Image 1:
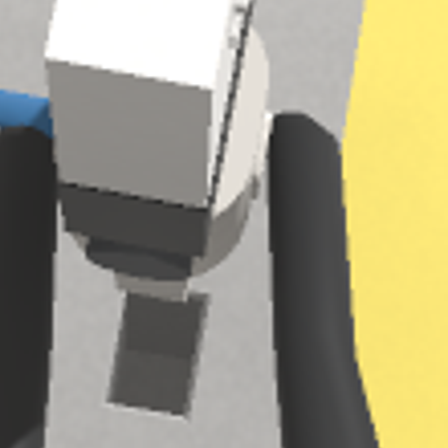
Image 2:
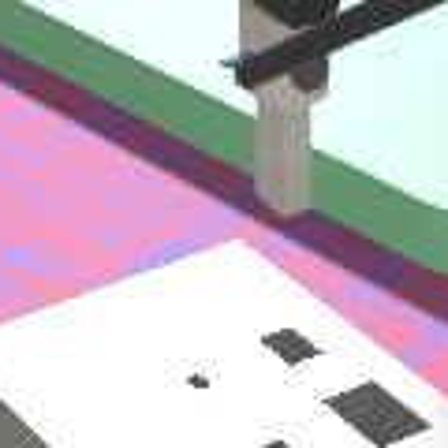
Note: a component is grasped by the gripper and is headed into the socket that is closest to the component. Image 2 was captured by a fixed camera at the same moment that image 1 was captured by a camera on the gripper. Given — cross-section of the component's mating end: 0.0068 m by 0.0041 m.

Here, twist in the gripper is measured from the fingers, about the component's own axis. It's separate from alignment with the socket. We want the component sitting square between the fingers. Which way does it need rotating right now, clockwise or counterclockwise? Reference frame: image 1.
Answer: It needs rotating counterclockwise, by 11°.
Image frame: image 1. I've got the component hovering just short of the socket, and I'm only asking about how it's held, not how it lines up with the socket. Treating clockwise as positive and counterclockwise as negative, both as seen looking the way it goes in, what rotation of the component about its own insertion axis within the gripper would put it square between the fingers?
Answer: -11°
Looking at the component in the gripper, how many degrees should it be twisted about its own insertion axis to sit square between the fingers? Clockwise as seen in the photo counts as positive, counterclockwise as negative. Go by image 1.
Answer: -11°
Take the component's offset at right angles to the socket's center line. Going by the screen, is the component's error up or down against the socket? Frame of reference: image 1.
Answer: The error is up on the screen.
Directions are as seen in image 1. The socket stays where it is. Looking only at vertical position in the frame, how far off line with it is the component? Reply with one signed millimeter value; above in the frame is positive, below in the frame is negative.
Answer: +1 mm
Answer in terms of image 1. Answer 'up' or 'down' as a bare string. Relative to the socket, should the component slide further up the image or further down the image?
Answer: down
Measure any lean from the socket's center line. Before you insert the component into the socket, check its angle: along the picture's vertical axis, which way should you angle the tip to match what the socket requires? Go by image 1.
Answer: Down
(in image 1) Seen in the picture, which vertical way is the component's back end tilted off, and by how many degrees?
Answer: Down, 3°
